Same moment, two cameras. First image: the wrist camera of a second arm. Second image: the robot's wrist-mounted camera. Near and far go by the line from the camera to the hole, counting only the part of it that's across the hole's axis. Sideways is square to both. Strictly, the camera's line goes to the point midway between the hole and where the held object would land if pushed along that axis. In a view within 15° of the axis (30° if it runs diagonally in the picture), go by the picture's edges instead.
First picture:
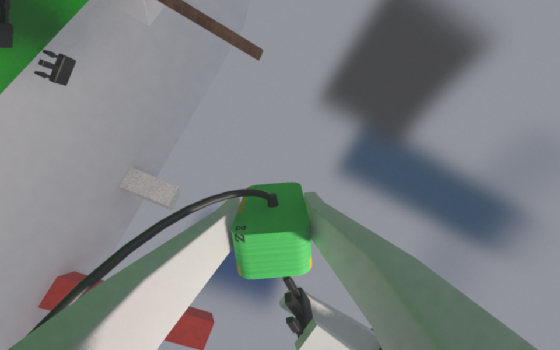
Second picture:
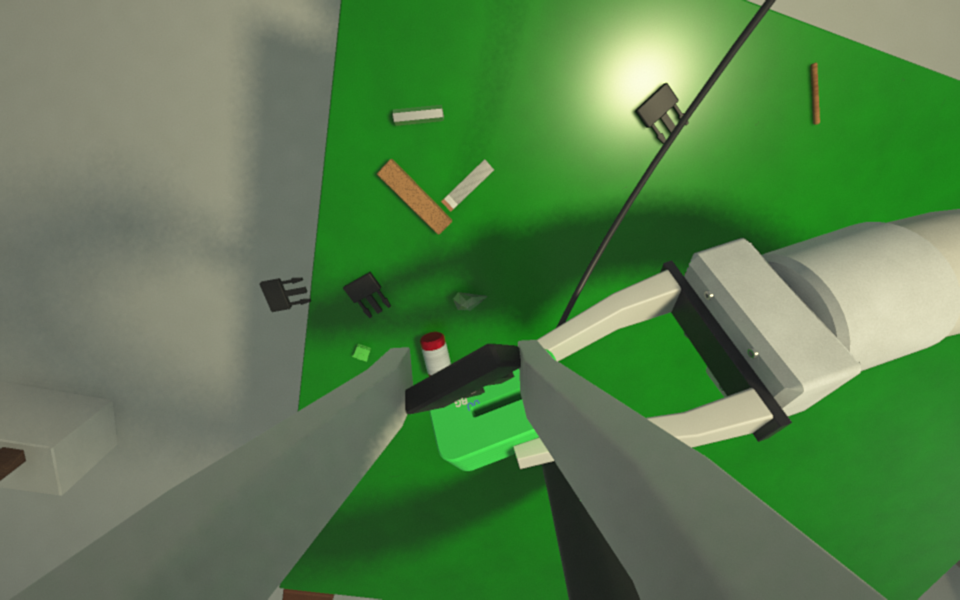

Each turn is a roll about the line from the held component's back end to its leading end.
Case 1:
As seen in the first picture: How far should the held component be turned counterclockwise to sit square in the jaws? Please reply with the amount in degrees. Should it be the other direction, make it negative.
22.5

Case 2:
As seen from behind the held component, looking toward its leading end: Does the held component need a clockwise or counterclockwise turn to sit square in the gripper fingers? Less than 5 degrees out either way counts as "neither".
clockwise

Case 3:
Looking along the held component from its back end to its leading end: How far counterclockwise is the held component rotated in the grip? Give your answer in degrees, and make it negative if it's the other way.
22.5

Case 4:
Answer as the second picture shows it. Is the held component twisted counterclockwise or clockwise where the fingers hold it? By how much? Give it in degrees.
counterclockwise, 22.5 degrees

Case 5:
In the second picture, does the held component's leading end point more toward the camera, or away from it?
away
